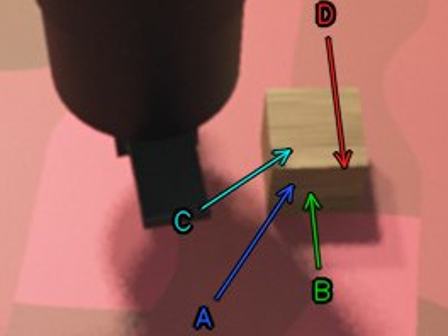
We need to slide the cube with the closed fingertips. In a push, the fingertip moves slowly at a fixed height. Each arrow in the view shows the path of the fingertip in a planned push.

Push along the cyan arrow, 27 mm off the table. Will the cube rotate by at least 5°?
Yes
